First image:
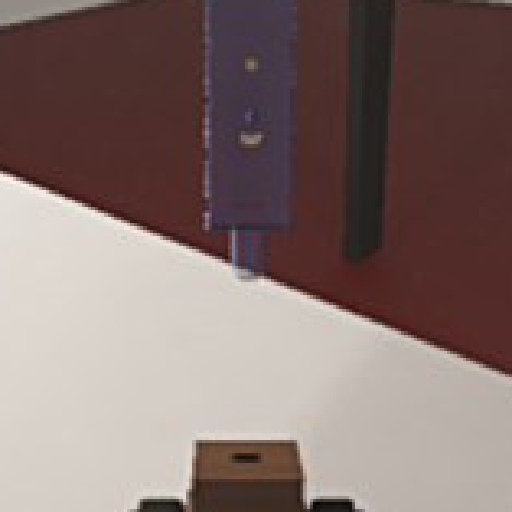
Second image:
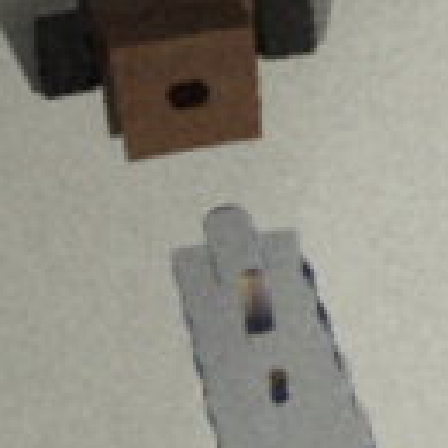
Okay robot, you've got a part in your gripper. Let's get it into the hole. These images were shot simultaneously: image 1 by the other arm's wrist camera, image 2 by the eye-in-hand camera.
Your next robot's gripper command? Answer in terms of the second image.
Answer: It's lined up and straight, so guide it straight in.
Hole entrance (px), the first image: (247, 457)
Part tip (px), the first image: (248, 278)
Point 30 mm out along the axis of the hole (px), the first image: (248, 261)
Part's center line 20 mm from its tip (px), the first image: (249, 134)
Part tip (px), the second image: (224, 215)
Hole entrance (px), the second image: (188, 95)
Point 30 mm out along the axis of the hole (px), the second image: (228, 228)
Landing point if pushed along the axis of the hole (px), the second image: (188, 95)
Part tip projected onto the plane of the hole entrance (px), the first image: (247, 457)
